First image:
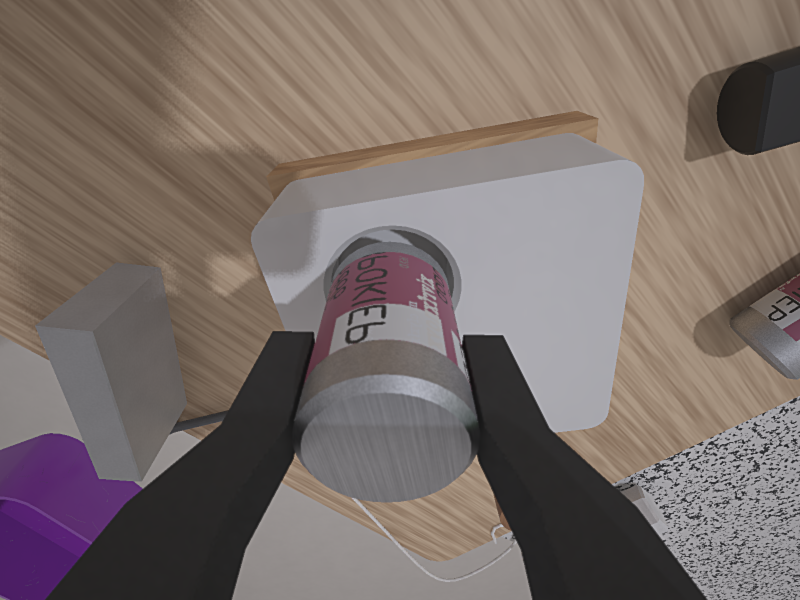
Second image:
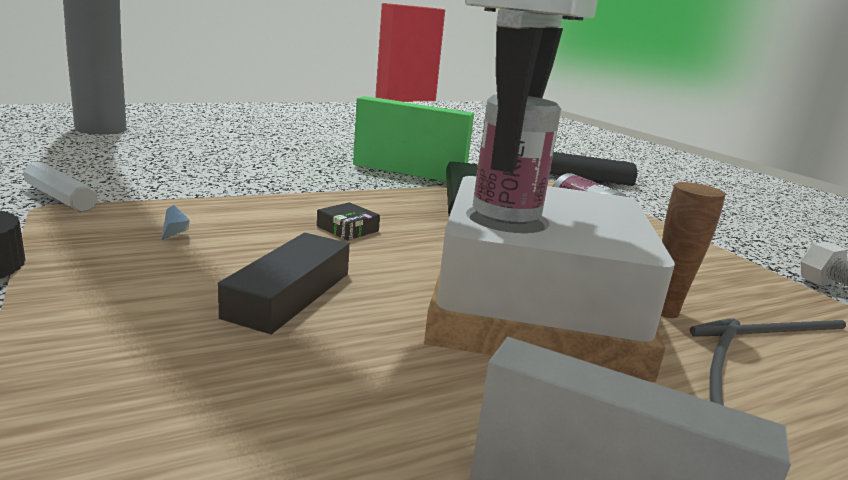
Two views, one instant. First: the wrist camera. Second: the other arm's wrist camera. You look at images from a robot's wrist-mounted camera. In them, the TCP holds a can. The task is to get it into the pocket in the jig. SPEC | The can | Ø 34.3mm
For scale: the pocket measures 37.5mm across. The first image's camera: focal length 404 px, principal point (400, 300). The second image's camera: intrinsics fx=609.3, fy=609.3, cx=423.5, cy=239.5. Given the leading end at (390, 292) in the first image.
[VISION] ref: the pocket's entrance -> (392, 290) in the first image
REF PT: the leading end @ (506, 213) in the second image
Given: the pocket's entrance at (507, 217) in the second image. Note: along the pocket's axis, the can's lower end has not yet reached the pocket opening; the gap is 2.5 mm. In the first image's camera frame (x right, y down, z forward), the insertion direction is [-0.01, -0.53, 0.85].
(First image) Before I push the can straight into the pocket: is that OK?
Yes. It's lined up and straight, so slide it straight in.
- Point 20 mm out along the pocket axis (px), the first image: (392, 330)
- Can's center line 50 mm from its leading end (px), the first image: (386, 429)
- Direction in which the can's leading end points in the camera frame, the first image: [-0.01, -0.54, 0.84]
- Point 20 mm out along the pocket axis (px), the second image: (513, 179)
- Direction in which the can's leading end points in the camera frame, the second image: [-0.10, 0.92, 0.37]
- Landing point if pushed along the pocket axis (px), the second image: (505, 218)
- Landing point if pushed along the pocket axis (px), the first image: (390, 288)
